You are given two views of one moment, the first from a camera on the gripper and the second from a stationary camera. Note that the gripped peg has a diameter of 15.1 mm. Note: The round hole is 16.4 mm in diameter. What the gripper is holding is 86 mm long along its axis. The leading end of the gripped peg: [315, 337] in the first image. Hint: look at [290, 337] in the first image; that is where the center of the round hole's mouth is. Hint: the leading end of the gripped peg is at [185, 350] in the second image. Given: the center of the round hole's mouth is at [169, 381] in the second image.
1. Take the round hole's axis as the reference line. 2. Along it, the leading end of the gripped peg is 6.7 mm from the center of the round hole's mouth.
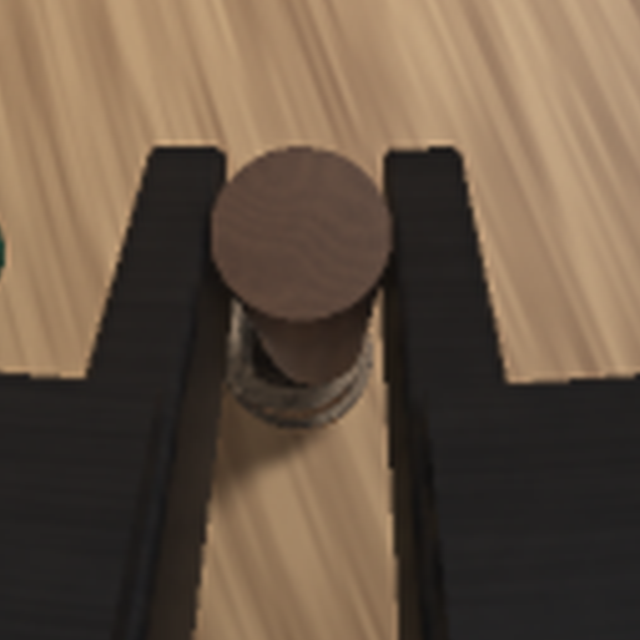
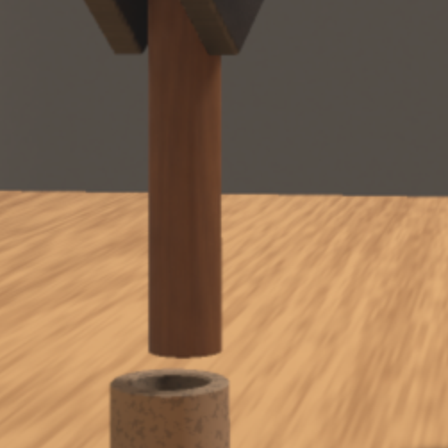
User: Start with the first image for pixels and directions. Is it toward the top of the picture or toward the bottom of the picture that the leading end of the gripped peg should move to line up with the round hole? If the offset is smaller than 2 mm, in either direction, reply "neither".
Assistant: neither
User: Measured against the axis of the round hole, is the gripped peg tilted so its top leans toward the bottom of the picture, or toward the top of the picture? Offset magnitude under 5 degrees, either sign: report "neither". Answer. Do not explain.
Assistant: neither
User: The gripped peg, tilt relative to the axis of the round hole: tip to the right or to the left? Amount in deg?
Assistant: 0 degrees
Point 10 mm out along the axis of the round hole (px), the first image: [287, 331]
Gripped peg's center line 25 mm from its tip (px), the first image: [312, 319]
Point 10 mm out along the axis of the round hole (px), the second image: [169, 332]
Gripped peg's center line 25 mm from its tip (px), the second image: [185, 228]
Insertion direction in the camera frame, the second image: [0.00, 1.00, -0.03]
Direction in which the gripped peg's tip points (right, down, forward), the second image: [0.00, 1.00, -0.03]
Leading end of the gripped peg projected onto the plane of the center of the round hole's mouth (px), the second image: [185, 383]
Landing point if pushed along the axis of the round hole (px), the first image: [316, 342]
